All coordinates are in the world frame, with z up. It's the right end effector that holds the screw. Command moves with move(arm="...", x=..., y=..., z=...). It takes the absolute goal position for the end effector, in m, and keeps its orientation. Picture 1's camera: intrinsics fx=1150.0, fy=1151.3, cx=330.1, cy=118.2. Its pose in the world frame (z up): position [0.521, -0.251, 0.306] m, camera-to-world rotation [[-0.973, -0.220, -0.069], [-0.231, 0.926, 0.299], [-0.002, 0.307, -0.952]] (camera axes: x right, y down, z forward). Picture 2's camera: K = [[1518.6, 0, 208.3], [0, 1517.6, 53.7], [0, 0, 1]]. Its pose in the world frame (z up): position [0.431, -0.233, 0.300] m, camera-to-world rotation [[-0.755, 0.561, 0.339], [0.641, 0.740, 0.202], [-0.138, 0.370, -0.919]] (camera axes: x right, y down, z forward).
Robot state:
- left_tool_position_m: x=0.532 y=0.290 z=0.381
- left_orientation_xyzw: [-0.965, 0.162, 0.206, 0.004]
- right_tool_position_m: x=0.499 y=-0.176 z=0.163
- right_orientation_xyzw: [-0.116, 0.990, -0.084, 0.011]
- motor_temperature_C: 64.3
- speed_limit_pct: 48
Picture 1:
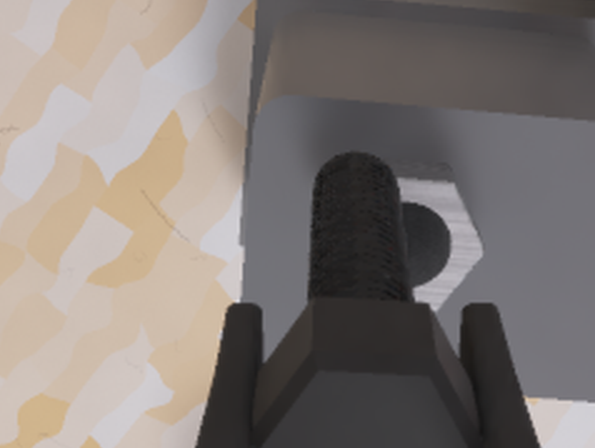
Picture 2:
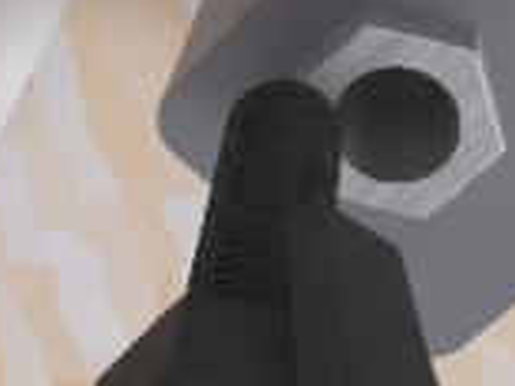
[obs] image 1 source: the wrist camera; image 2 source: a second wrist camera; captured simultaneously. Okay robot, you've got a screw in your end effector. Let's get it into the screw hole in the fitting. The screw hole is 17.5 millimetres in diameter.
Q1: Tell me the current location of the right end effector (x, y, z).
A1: x=0.499 y=-0.176 z=0.163
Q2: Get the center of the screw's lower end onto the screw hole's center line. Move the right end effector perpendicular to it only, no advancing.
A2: move(arm="right", x=0.487, y=-0.167, z=0.163)
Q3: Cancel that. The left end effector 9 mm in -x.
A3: move(arm="left", x=0.523, y=0.290, z=0.381)
